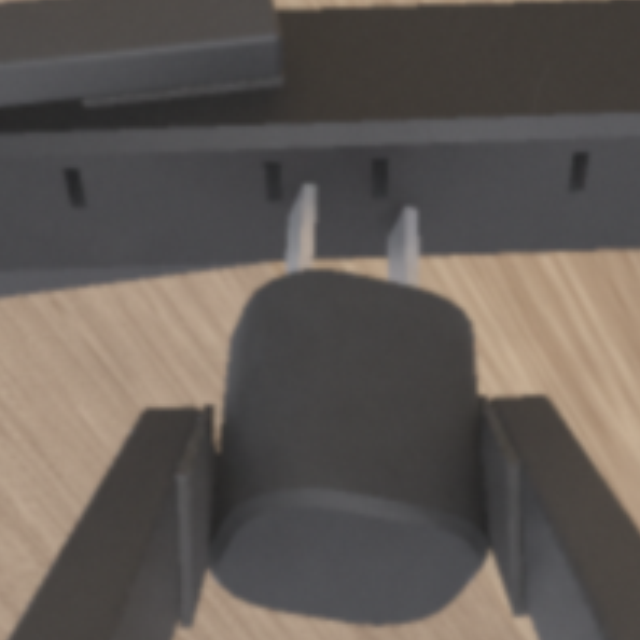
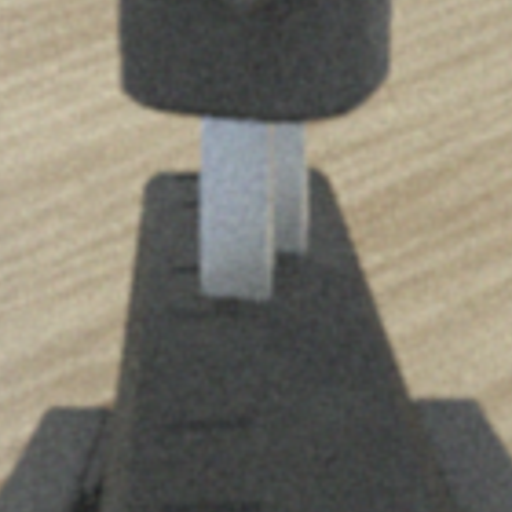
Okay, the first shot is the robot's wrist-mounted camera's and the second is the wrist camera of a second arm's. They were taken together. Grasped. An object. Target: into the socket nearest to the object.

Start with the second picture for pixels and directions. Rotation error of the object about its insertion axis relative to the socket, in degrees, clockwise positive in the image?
+19

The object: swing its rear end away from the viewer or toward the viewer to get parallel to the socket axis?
away

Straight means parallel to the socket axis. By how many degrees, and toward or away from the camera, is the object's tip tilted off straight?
3 degrees, away from the camera.

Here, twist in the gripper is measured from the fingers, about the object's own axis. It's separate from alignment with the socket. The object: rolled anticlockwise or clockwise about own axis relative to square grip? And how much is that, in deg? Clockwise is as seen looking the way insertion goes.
19° clockwise

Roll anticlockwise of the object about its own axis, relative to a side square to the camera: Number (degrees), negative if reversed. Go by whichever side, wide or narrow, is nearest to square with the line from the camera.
-16

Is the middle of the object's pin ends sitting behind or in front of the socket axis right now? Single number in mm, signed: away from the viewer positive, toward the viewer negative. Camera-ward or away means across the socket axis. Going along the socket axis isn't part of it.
3

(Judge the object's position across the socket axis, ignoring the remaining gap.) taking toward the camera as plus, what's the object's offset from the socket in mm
-3 mm
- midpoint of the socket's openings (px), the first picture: (326, 180)
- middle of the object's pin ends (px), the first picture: (352, 210)
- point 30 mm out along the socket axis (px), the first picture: (332, 393)
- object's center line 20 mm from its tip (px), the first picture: (350, 348)
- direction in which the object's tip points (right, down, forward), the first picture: [0.03, -0.67, 0.74]
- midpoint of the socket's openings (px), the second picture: (205, 290)
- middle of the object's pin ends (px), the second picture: (255, 273)
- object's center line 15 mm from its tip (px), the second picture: (257, 123)
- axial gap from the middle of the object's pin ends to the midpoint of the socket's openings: 1 mm
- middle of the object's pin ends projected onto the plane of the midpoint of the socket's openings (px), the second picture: (255, 278)
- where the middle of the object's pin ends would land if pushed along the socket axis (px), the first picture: (352, 207)

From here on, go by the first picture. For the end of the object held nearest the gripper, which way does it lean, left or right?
left
